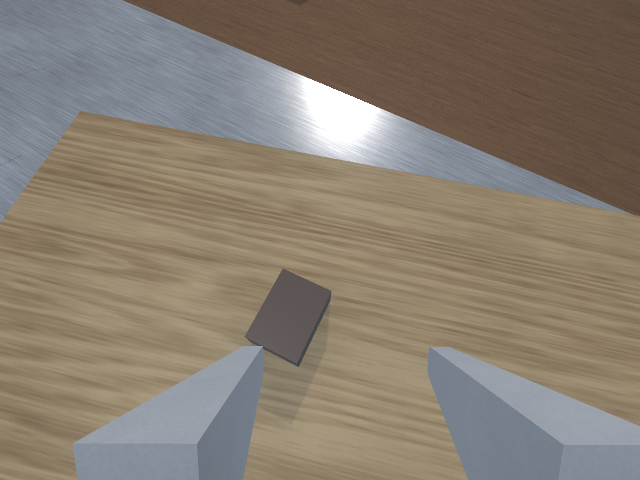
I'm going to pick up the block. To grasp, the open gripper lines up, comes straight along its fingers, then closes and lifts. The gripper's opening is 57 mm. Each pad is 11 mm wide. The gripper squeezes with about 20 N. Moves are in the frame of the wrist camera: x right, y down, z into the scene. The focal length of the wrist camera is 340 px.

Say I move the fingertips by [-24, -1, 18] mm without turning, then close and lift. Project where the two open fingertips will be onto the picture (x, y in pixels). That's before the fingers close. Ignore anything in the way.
[210, 341] and [353, 341]

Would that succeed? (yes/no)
no

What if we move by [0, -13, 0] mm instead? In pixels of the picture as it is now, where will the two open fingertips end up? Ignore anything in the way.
[263, 322] and [427, 323]

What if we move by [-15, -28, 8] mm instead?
[227, 274] and [382, 275]

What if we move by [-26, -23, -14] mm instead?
[169, 298] and [357, 299]

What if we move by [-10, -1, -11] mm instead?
[224, 369] and [406, 370]

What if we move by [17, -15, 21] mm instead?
[313, 305] and [452, 306]
